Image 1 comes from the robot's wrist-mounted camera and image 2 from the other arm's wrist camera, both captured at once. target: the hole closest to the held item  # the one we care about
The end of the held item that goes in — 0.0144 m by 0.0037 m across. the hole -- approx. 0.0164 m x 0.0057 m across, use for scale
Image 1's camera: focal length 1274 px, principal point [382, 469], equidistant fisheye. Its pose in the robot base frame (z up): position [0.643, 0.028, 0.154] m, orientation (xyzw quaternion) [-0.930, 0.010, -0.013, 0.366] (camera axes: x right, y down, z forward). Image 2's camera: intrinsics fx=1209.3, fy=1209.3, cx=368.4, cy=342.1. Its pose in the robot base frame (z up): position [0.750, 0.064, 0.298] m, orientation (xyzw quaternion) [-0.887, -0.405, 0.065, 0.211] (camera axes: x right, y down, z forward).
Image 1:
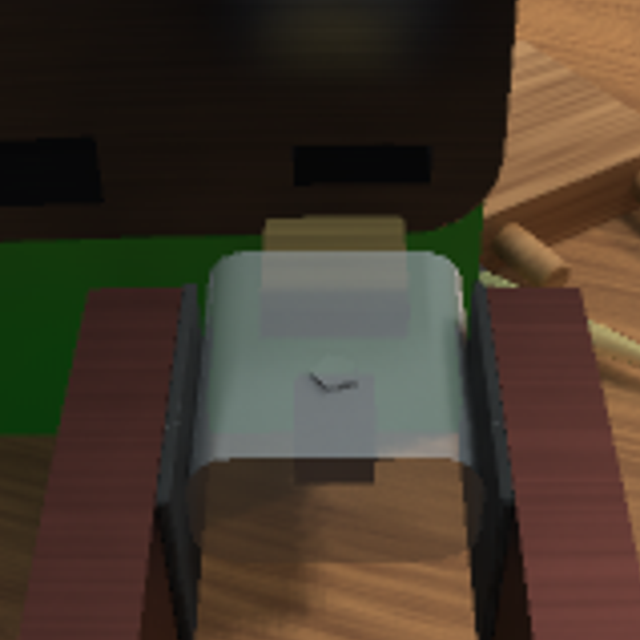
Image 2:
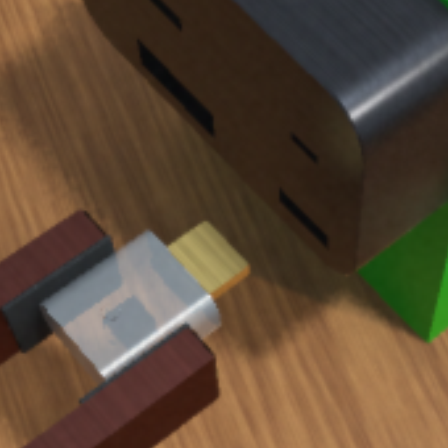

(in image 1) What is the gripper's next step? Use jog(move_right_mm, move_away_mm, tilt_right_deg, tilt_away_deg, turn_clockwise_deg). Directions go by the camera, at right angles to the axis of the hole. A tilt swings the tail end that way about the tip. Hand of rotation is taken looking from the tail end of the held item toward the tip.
jog(3.2, 3.8, 0, 0, 0)
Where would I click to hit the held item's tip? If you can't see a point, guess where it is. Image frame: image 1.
[334, 231]
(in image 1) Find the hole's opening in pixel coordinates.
[362, 165]
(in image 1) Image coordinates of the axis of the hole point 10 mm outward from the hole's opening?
[363, 214]
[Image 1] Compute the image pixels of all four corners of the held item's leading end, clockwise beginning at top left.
[268, 217], [400, 217], [399, 244], [269, 244]
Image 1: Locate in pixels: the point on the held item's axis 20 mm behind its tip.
[334, 359]
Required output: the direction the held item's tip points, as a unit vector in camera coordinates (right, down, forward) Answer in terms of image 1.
[-0.03, -0.73, 0.68]
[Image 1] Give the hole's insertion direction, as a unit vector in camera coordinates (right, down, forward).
[-0.03, -0.73, 0.68]
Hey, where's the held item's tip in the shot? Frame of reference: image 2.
[228, 246]
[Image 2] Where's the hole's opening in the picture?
[303, 218]
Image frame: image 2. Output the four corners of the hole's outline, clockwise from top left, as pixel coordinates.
[279, 187], [328, 236], [327, 250], [279, 200]
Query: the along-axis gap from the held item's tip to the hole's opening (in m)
0.018
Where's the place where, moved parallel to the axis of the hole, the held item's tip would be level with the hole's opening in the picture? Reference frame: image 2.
[293, 199]
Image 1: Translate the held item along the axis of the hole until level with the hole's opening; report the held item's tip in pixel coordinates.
[334, 138]
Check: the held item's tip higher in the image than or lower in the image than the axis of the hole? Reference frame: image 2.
Higher
